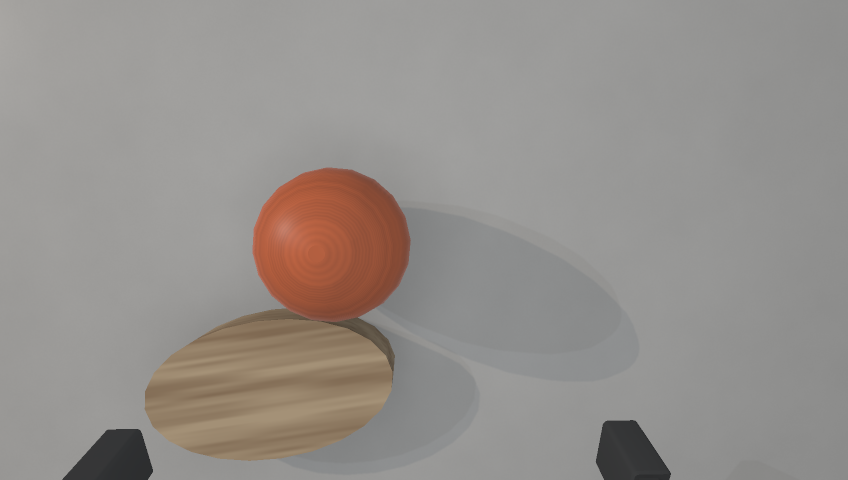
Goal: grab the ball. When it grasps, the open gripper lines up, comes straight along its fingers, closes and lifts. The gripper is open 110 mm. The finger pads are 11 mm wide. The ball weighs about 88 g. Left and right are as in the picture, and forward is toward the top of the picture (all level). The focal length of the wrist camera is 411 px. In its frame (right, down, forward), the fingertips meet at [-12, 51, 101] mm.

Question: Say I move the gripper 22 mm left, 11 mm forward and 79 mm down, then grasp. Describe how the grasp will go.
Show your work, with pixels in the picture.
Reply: Open fingertips: [213, 317] and [467, 314]
Their height above the table: 35 mm
Way in: clear.
The fingers overlap it by 12 mm from their tips.
They meet a corner or a slope.
That's too steep for friction to hold.
Answer: It slips out as the fingers close.

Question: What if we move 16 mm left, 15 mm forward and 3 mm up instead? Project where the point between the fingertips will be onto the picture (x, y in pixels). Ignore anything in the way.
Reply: [306, 394]
